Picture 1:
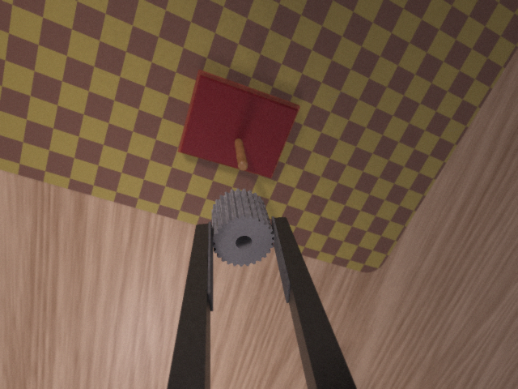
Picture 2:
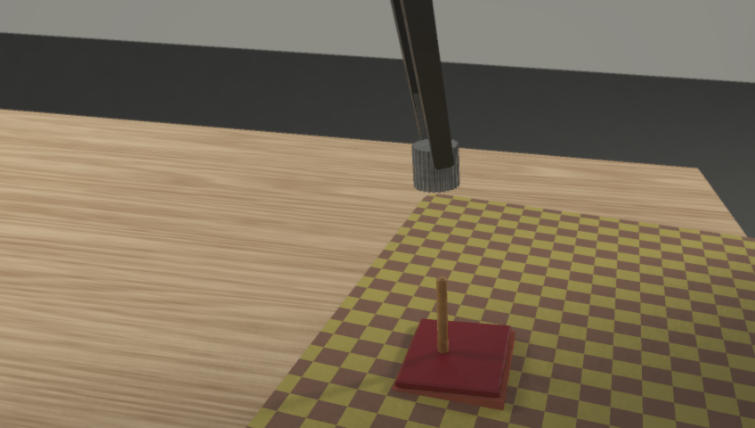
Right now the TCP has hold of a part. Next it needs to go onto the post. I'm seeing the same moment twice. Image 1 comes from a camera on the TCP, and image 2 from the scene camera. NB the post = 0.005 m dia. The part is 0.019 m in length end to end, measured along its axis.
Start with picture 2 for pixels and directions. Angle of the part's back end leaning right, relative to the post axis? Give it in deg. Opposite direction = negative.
-0.9
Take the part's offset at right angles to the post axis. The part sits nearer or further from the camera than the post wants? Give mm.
Further, 4.7 mm.
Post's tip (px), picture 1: (243, 166)
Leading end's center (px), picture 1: (238, 212)
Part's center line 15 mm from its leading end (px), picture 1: (242, 235)
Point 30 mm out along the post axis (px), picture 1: (248, 193)
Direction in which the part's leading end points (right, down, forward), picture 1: [-0.15, -0.48, 0.87]
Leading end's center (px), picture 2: (436, 184)
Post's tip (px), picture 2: (441, 277)
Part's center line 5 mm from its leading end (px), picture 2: (436, 174)
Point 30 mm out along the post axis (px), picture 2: (440, 217)
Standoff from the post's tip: 44.0 mm
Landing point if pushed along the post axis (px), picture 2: (438, 273)
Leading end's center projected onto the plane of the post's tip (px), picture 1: (233, 168)
